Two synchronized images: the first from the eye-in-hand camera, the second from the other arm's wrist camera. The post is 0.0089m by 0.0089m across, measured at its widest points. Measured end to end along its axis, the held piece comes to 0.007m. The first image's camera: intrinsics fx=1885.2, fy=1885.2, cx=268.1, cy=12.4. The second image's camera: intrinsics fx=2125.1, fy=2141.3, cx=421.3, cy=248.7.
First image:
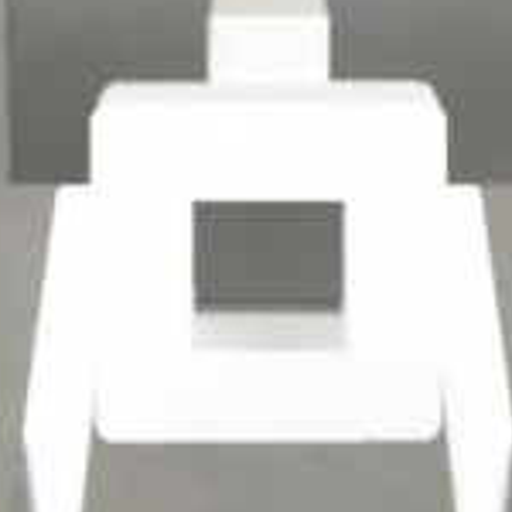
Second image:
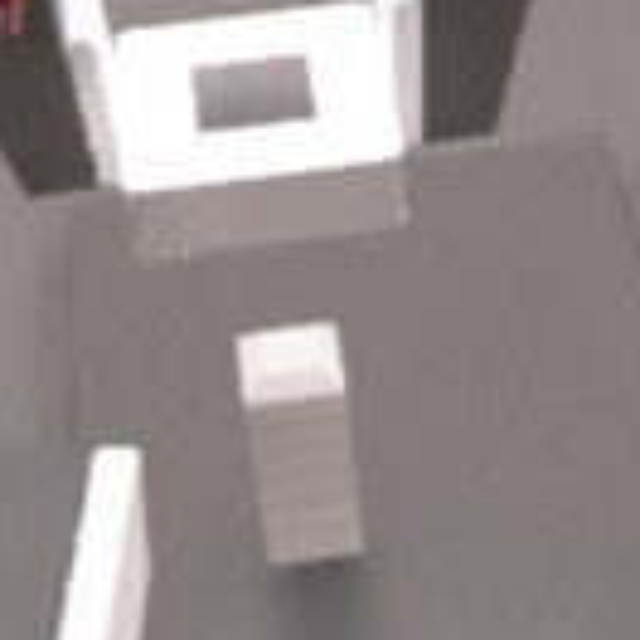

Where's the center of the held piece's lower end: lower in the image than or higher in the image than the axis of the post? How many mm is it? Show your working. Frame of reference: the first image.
Leading end at [268, 241], post at [268, 79]
Gap along the axis ≈ 24.4 mm
Pushed straight on, it lands at [268, 145]
Its miss has a component of 66.5 px toward the bottom of the picture
Scale that way ≈ 12.9 px/mm
Offset = 66.5 / 12.9 = 5.2 mm
Answer: lower, 5.2 mm

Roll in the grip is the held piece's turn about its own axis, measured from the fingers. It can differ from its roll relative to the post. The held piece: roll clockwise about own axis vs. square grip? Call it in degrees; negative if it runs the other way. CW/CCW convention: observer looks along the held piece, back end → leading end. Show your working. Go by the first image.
Across its leading end, its midline runs from [104, 241] to [431, 240]
Square in the fingers, that would run from [104, 241] to [431, 240]
So it's rolled about 0°
Answer: 0

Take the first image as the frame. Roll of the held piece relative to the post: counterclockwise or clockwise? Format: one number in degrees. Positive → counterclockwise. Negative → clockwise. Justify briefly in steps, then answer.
Across its leading end, its midline runs from [104, 241] to [431, 240]
Matched to the post, that would run from [104, 241] to [431, 240]
So it's rolled about 0°
Answer: 0

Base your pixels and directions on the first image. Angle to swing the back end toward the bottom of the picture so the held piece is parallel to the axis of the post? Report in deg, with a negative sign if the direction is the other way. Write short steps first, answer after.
Leading end at [268, 241]
10 mm back along its center line: [269, 292]
If it were straight, that would be at [267, 292]
The difference has a component of 0.1 px toward the top of the picture
At about 16.56 px/mm, that's 0.1 / 16.56 = 0.0 mm
Its back end leans asin(0.0 / 10) = 0° that way
Answer: 0
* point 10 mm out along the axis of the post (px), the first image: [268, 109]
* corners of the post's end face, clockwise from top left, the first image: [232, 43], [305, 43], [304, 114], [232, 114]
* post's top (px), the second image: [288, 350]
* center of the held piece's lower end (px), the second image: [262, 164]
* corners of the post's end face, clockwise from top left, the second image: [255, 334], [316, 325], [322, 366], [260, 375]
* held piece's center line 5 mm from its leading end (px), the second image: [255, 113]
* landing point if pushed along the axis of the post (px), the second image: [293, 390]
